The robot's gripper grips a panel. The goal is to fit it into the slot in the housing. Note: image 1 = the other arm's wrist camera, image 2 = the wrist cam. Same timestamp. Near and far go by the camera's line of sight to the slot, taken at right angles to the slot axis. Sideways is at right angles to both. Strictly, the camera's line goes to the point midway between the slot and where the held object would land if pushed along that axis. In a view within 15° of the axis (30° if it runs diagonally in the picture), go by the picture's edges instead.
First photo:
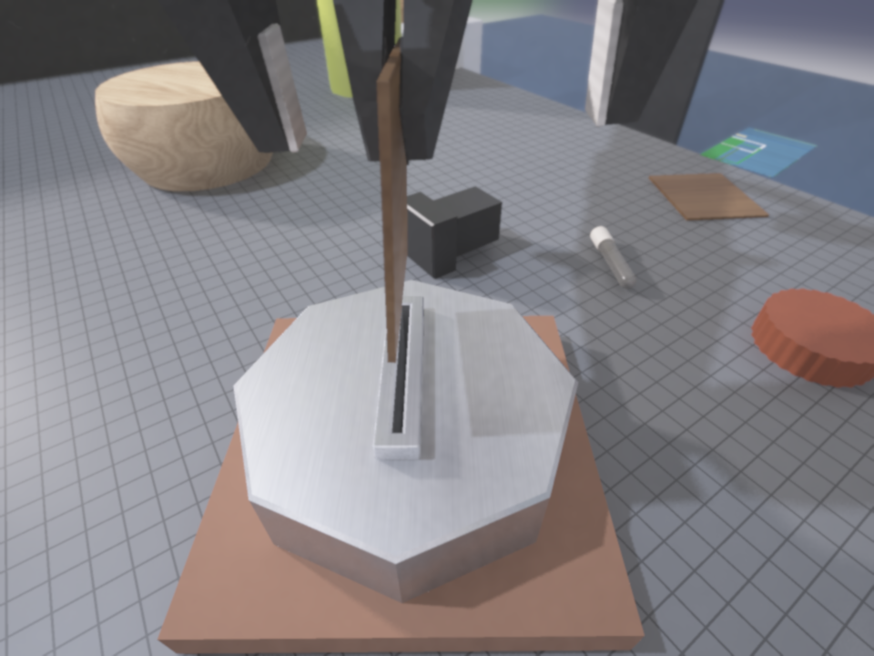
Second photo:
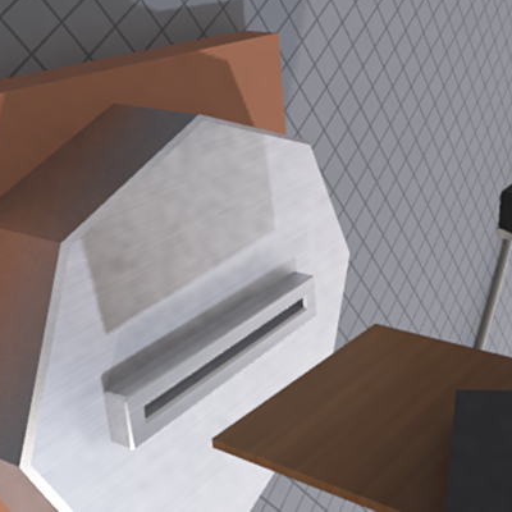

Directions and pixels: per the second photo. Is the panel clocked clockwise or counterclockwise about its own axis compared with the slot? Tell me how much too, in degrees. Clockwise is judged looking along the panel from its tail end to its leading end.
0 deg
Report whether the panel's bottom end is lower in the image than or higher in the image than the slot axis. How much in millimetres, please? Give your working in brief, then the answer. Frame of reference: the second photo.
Leading end at [303, 377], slot at [235, 351]
Gap along the axis ≈ 21.1 mm
Pushed straight in, it lands at [228, 356]
Its miss has a component of 6.7 px down in the image
Scale that way ≈ 4.52 px/mm
Offset = 6.7 / 4.52 = 1.5 mm
Answer: Lower, 1.5 mm
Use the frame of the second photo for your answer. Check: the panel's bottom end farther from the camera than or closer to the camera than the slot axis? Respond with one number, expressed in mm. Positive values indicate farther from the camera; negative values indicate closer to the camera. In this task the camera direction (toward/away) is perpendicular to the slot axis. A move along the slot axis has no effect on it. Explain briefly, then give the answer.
The second photo: leading end at [303, 377], slot at [235, 351]
The first photo: leading end at [398, 300], slot at [402, 359]
Let g be the gap along the axis, d the offset away from the second photo's camera, and s the offset downward in the second photo
s ≈ 1.5 mm
In the second photo it looks 15.5 mm out along the axis: 0.8 g + 0.6 d = 15.5
In the first photo it looks 16.6 mm out along the axis: 0.7 g - 0.51 d + 0.5 s = 16.6
Solving: g = 21.0 mm, d = -2.2 mm
Answer: -2.2
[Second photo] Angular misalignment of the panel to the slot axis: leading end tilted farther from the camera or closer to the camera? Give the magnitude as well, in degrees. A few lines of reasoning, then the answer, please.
If it were straight, the panel would be seen about 58° from end-on
It's seen about 53° from end-on
Its tail end leans 58 - 53 = 5° closer to the camera, so its leading end points farther from the camera
Answer: Farther, 5 deg
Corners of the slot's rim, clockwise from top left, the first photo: [401, 303], [410, 303], [402, 431], [391, 431]
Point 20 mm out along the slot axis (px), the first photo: [397, 309]
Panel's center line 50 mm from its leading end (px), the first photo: [395, 112]
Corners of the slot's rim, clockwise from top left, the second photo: [146, 407], [305, 297], [305, 308], [148, 419]
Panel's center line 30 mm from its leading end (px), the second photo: [417, 412]
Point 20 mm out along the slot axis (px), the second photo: [306, 371]
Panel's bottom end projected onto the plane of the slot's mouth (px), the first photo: [403, 352]
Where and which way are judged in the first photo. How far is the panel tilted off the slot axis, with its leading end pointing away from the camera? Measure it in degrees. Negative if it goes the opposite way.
-4
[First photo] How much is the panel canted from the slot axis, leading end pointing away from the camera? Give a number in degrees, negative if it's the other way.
-4
